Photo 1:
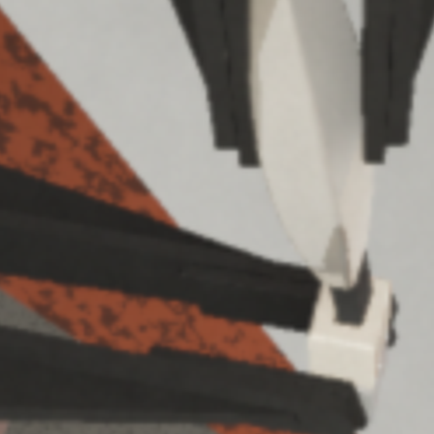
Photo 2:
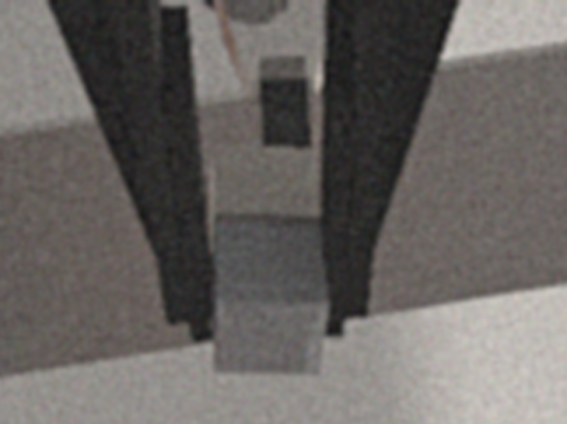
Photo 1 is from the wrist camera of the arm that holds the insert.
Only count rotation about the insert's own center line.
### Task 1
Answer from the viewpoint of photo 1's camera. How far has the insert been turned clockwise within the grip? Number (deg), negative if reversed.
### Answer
17
